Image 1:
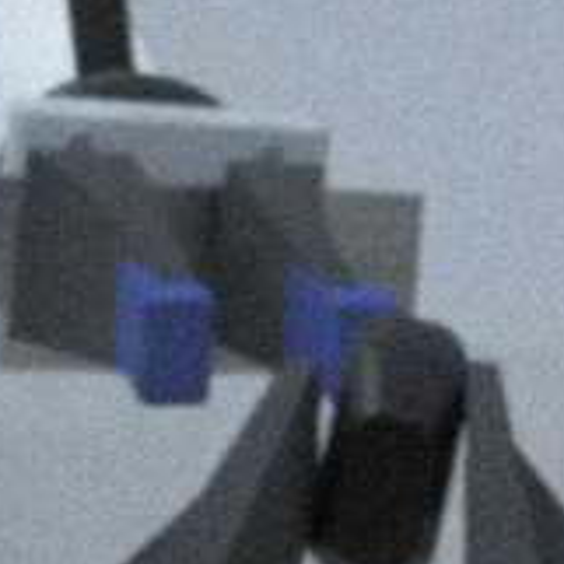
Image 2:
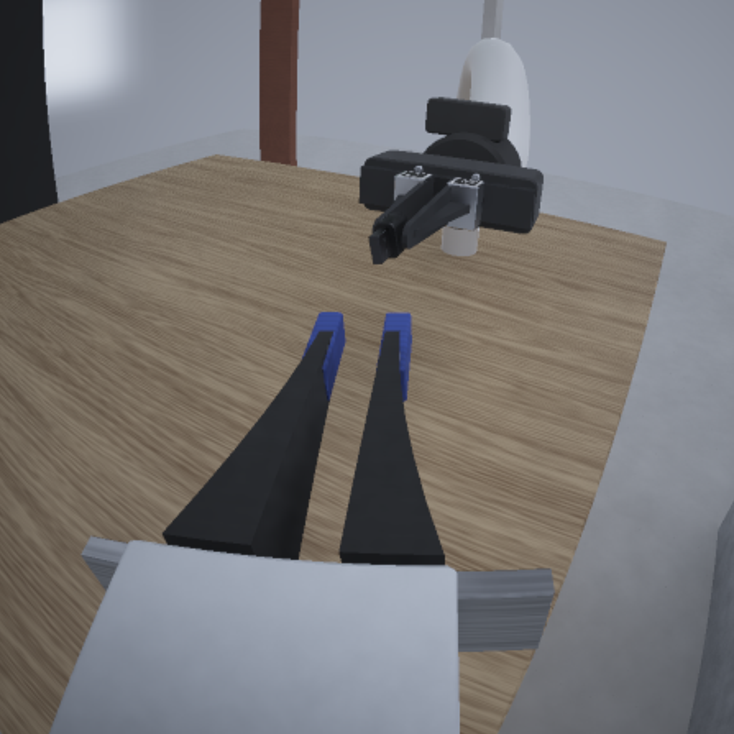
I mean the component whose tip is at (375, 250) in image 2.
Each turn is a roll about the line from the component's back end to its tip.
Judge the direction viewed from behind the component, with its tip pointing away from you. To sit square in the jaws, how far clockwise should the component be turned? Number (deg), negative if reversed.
-12
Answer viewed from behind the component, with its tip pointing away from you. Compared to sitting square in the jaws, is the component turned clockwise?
Yes
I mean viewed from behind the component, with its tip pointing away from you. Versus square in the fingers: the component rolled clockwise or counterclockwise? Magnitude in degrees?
Clockwise, 12°
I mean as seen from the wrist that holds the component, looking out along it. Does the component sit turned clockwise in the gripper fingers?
Yes
